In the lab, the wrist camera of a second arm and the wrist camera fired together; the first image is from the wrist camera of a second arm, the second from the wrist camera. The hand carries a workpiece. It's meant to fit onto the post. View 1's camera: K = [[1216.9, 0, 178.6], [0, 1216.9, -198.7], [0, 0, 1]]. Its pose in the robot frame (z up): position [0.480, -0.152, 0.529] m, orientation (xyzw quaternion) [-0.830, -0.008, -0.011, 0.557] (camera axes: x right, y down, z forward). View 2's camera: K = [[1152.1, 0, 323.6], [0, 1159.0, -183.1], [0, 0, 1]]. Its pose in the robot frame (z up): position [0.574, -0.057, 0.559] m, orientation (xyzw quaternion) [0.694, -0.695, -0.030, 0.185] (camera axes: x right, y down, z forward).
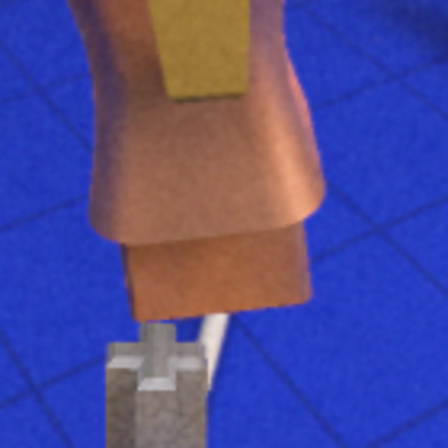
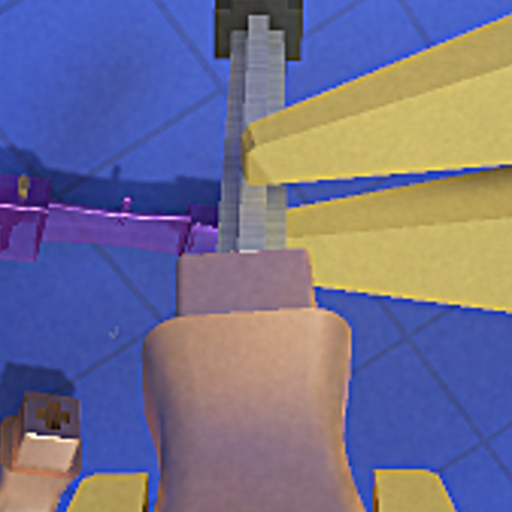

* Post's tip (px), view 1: (157, 349)
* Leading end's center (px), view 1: (217, 257)
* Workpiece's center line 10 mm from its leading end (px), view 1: (203, 152)
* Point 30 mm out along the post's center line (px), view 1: (160, 12)
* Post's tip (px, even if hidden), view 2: (251, 283)
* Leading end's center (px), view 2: (242, 297)
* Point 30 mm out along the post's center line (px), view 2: (244, 508)
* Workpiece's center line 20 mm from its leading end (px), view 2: (252, 471)
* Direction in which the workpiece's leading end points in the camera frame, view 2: [-0.11, -0.45, 0.89]
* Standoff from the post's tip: 8.1 mm
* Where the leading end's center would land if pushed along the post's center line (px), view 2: (244, 247)
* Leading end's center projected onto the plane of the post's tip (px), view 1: (215, 343)
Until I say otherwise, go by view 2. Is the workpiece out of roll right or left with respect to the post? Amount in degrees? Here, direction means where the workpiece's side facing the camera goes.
0°
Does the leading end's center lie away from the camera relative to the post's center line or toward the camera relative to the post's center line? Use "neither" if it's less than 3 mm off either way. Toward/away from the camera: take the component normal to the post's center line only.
Toward
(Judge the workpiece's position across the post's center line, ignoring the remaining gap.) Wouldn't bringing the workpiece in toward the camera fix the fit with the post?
No
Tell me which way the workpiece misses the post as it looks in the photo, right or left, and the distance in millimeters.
Left, 0.9 millimeters
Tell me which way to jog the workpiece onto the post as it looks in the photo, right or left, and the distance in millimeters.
Right, 0.9 millimeters
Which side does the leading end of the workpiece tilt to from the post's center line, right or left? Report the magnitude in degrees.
Left, 4°
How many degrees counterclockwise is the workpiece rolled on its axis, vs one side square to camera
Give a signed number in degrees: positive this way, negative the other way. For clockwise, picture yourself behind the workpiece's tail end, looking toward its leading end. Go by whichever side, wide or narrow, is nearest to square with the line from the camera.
-3
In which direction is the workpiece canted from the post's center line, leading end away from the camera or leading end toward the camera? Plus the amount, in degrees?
Toward, 8°
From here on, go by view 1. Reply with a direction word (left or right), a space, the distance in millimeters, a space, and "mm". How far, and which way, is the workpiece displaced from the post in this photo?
right 4.9 mm
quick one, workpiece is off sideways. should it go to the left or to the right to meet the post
to the left
